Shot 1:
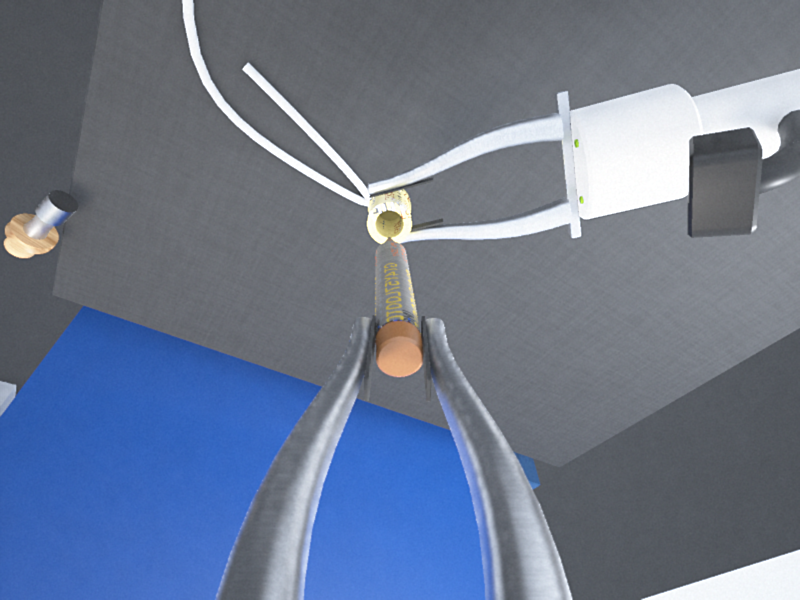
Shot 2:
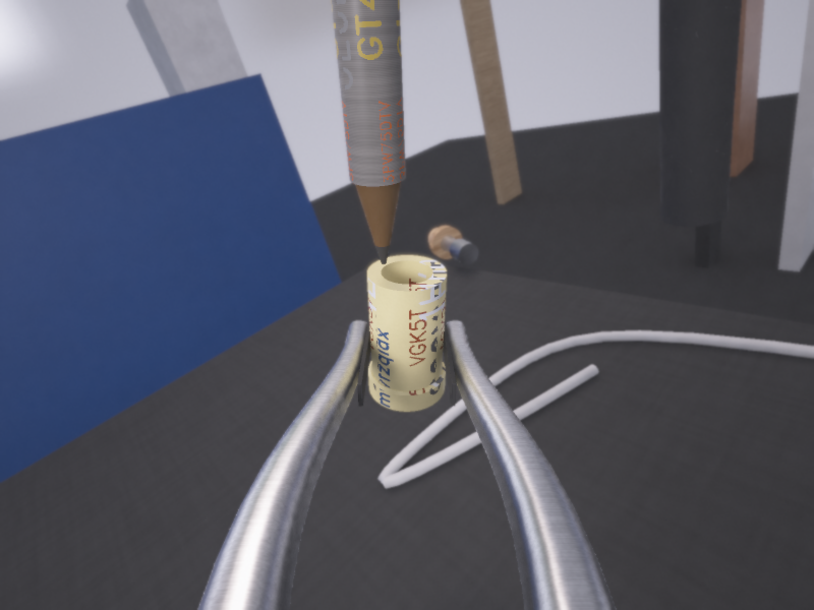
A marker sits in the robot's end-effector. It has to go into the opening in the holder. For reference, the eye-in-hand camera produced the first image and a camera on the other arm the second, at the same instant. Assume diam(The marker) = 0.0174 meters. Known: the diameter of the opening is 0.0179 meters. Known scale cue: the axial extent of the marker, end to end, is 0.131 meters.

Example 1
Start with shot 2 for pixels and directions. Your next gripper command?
Tilt the marker's back end 2° right, pivoting on its leading end. Move the marker 8 mm right and 3 mm to the near side. Then push it straight in.
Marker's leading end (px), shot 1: [389, 238]
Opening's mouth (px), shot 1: [389, 224]
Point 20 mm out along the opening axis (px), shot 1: [389, 233]
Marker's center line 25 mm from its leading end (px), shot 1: [390, 252]
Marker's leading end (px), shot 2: [383, 263]
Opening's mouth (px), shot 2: [407, 271]
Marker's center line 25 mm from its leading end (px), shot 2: [378, 192]
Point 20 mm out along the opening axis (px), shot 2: [407, 215]
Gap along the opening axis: 2 mm
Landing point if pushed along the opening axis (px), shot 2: [384, 268]
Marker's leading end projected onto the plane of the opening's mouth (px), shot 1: [389, 237]

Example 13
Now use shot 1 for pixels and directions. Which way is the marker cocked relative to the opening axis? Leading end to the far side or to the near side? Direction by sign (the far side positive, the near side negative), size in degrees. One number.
-2
